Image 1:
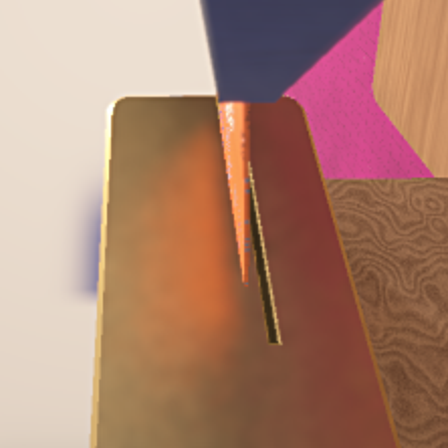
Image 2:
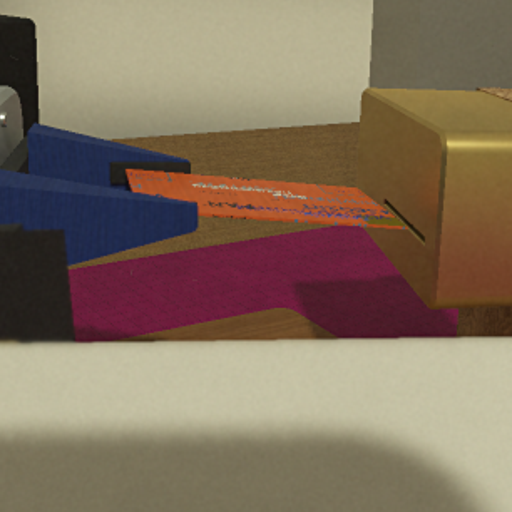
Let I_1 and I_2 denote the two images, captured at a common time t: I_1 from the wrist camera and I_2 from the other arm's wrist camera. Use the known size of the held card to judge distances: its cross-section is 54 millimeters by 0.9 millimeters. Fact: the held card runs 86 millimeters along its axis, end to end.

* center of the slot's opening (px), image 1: (253, 217)
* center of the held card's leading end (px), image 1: (229, 175)
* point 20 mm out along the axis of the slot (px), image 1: (264, 177)
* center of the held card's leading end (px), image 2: (380, 207)
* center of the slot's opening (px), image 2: (402, 219)
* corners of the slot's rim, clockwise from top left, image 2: (384, 199), (424, 238), (424, 243), (384, 203)
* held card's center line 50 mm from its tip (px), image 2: (242, 196)
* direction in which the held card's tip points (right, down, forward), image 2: [0.92, 0.08, 0.38]
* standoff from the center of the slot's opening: 10.4 mm
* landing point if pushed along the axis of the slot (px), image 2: (408, 206)
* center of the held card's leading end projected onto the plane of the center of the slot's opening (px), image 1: (225, 196)
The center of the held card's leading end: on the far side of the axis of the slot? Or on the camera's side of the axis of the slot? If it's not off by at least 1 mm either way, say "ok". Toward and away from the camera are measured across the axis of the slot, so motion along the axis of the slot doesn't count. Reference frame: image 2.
camera's side
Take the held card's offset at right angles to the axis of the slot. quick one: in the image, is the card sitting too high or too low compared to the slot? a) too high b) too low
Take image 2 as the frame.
a
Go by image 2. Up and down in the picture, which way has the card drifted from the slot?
Up
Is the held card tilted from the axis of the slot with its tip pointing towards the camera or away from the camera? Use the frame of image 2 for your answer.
away
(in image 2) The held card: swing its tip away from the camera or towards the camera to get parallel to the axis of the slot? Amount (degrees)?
towards, 7°
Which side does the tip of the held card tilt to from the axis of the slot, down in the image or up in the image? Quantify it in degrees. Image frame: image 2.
down, 4°
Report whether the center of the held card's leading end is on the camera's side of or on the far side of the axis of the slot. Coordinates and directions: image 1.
far side
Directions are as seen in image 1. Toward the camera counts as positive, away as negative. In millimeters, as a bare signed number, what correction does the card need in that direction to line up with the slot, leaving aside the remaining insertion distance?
3.3
